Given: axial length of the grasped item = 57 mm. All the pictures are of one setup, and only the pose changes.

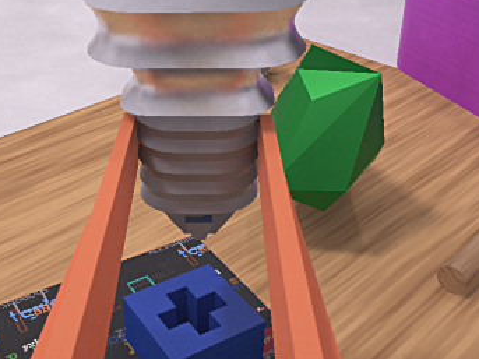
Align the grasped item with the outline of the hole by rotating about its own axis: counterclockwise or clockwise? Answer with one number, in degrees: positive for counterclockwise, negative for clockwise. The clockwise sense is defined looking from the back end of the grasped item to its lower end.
32.6
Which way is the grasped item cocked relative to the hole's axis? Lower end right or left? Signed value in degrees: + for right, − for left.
1.2
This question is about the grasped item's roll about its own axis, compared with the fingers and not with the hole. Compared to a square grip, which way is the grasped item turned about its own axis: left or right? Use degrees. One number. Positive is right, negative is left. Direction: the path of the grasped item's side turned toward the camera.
0.0
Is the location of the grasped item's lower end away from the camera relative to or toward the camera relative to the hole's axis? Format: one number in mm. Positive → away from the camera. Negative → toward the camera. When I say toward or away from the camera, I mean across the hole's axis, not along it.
-0.8
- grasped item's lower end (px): [200, 230]
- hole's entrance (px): [192, 309]
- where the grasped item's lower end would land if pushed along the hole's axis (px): [199, 311]

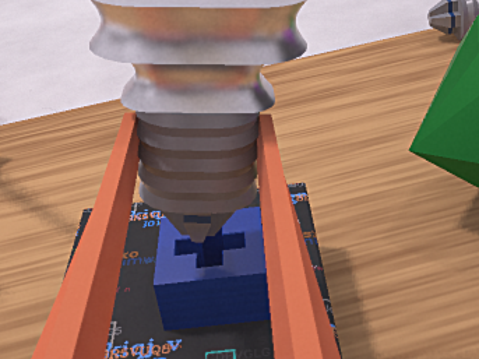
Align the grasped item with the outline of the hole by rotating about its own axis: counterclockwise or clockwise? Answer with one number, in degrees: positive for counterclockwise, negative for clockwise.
0.0
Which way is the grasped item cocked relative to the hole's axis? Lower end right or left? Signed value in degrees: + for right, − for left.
-9.1
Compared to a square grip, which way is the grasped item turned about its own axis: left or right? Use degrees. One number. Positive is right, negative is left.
0.0
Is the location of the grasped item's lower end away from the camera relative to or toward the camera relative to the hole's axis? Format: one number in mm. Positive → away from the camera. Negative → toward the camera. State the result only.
-4.8
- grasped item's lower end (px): [198, 232]
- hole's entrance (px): [209, 243]
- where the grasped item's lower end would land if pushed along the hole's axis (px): [203, 257]

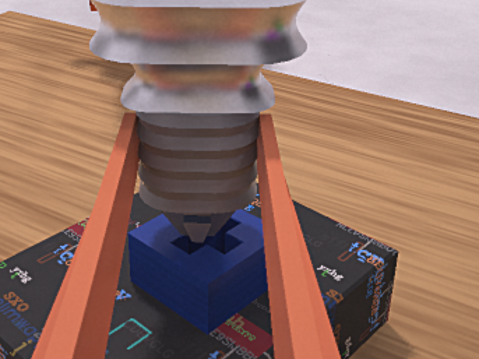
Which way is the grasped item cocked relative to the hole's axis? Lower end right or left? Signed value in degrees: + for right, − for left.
0.0
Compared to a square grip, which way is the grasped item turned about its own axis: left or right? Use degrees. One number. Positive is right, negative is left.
0.1
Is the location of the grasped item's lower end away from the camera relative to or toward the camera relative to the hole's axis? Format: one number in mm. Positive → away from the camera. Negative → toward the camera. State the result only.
-0.7
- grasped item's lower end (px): [198, 232]
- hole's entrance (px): [206, 232]
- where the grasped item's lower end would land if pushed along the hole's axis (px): [198, 234]

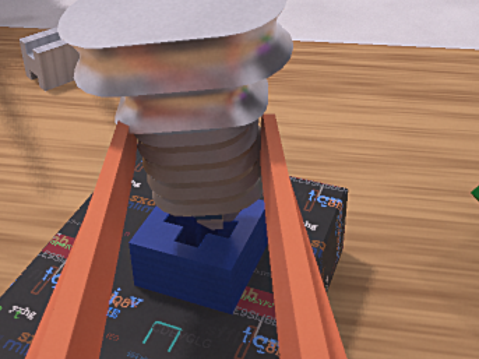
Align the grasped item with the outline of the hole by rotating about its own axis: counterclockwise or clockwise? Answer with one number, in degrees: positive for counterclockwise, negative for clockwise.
-17.5
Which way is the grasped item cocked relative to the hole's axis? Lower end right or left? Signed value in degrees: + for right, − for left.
7.5
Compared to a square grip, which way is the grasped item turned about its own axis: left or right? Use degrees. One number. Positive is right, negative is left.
-4.2
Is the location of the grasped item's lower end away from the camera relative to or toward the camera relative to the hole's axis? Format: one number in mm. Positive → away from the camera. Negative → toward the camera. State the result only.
-2.4
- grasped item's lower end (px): [218, 217]
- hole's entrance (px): [200, 221]
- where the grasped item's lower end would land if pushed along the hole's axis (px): [218, 227]

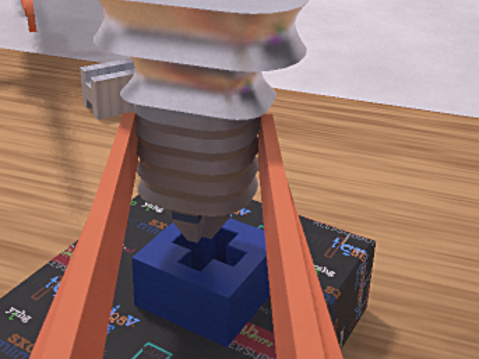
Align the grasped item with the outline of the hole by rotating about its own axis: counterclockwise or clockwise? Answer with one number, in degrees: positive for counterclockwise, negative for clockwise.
-12.4
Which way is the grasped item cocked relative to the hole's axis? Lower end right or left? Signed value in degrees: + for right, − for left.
0.0
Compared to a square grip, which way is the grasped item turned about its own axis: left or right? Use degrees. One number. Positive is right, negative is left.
-18.9
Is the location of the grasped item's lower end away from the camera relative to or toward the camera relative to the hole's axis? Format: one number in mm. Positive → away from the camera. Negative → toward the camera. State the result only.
-0.9
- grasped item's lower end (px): [198, 232]
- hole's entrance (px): [208, 247]
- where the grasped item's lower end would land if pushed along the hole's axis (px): [198, 249]

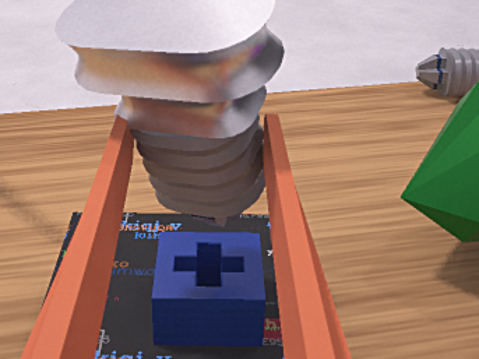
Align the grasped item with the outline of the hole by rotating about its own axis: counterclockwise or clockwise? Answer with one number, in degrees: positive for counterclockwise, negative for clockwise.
23.4
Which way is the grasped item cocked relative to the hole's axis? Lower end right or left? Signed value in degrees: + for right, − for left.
12.9
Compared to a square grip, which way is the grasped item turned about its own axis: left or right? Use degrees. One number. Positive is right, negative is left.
-21.7
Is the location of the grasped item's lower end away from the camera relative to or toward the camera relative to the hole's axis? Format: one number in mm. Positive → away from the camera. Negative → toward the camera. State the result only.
2.4
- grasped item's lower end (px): [224, 214]
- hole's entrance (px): [209, 263]
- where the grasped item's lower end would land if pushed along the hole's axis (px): [223, 257]

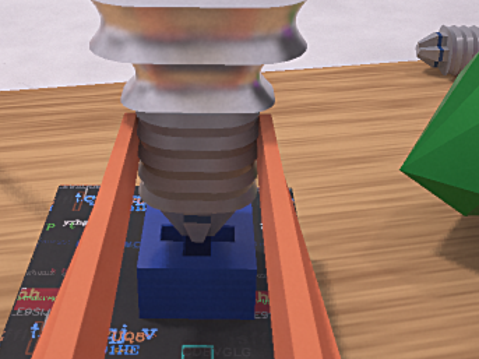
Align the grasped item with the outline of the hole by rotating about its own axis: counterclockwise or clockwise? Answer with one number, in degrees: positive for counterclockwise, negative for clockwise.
0.0
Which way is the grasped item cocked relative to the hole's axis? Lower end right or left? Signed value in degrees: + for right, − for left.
0.0
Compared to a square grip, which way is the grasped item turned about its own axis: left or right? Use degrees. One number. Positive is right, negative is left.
0.0
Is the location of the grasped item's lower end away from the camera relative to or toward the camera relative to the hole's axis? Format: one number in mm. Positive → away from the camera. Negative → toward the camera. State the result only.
0.0
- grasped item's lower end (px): [198, 232]
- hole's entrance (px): [198, 233]
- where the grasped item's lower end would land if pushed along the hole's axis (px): [198, 233]
